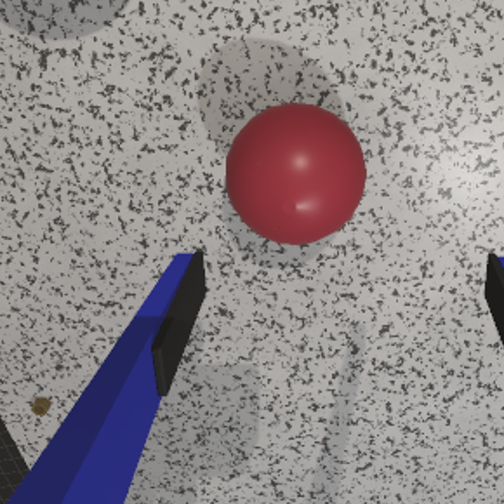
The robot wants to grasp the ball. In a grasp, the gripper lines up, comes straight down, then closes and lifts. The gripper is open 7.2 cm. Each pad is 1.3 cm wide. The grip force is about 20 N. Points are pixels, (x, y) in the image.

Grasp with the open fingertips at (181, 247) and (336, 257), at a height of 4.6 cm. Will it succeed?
No.
